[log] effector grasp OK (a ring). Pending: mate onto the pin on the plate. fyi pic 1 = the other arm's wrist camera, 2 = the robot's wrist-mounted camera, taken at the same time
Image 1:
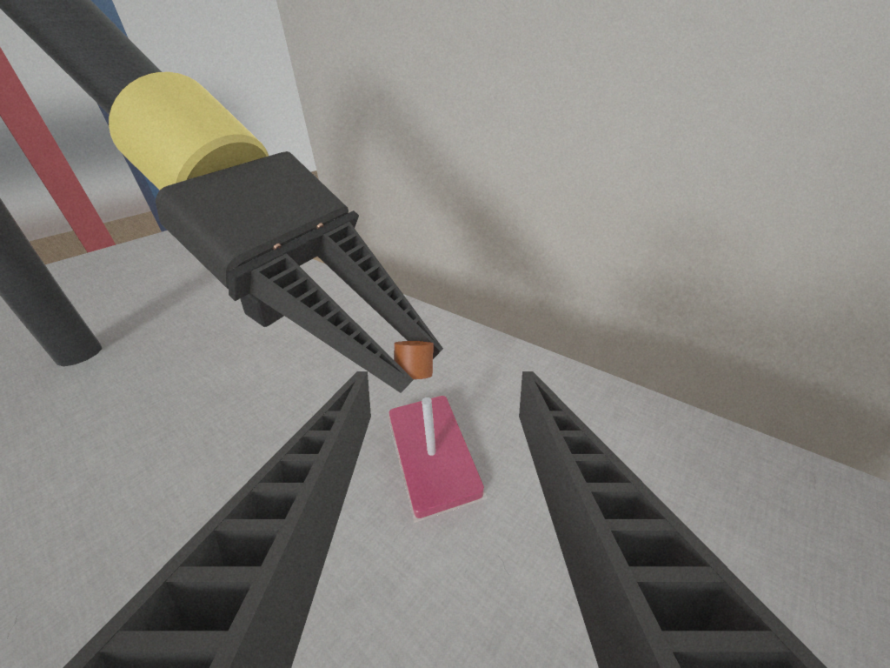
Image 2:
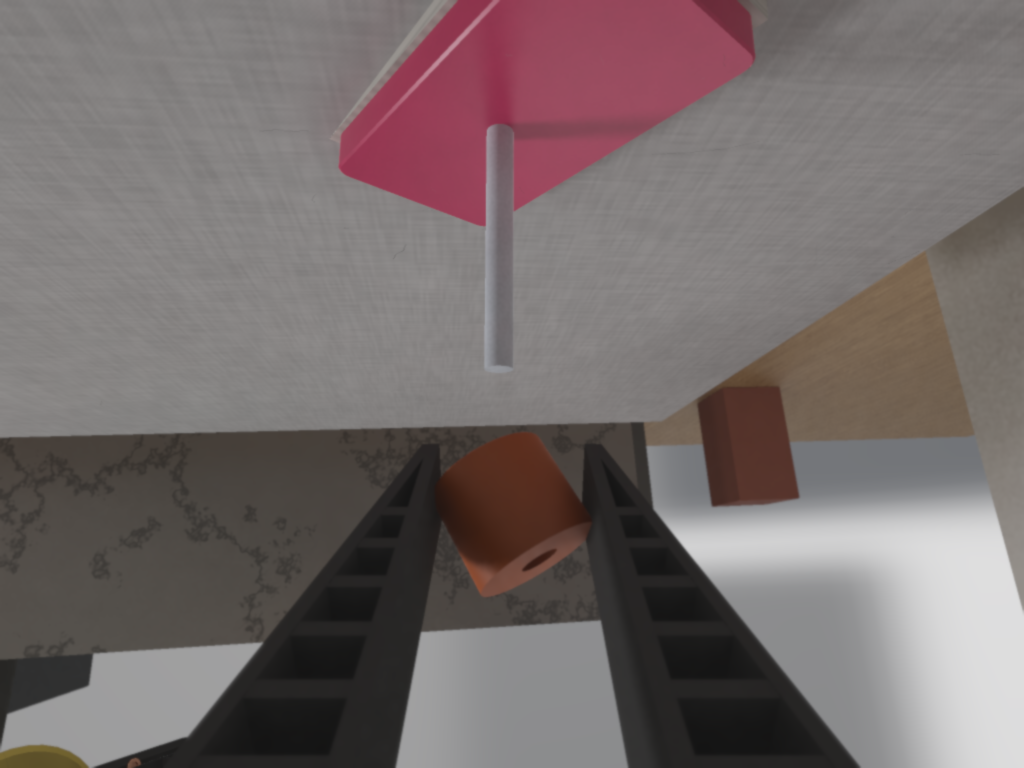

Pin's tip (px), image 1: (426, 400)
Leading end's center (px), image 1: (413, 375)
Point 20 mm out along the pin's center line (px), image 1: (424, 380)
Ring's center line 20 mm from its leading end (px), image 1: (413, 344)
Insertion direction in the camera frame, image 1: [0.03, 0.77, 0.63]
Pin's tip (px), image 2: (498, 369)
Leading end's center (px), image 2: (486, 469)
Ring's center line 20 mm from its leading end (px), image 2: (536, 555)
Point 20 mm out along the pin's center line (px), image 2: (498, 459)
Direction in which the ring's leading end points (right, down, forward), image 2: [-0.49, -0.75, 0.44]
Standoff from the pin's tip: 22.8 mm
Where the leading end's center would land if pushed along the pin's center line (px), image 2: (487, 360)
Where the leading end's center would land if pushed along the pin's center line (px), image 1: (416, 398)
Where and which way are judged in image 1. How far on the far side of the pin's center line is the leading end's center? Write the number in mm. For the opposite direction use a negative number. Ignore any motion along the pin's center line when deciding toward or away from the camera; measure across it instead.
3.0
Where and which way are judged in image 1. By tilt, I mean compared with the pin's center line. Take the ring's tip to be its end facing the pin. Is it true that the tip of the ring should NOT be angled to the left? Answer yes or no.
yes
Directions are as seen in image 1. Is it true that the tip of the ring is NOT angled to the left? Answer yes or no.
no
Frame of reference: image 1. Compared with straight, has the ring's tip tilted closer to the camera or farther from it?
Closer to the camera.
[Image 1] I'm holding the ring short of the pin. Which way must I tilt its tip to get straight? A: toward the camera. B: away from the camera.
B
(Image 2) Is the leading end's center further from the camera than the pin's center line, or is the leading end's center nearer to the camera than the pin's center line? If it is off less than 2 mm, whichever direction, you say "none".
Nearer
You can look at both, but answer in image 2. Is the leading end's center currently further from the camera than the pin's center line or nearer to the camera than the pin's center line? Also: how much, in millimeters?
Nearer, 7.2 mm
